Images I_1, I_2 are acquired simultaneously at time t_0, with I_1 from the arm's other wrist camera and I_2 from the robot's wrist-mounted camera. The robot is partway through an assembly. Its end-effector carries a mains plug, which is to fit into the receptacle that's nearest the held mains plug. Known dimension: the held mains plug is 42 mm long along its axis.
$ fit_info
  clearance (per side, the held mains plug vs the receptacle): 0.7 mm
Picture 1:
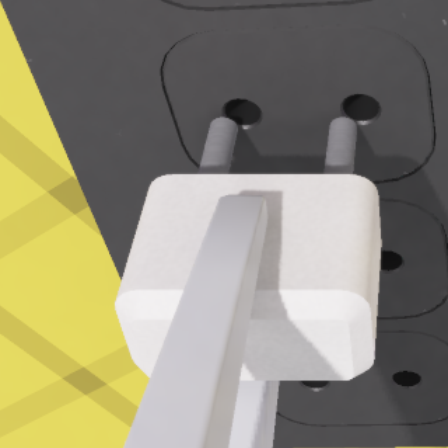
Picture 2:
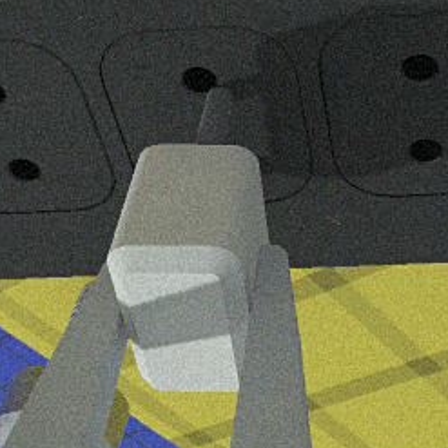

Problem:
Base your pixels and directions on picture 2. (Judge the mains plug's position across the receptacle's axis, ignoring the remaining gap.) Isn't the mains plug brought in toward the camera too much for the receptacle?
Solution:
No
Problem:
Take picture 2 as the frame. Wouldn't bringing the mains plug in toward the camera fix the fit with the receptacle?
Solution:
Yes
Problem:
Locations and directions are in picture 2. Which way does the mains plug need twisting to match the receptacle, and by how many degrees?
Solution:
Counterclockwise, 4°
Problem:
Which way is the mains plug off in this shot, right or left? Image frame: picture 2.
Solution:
It's off to the right.
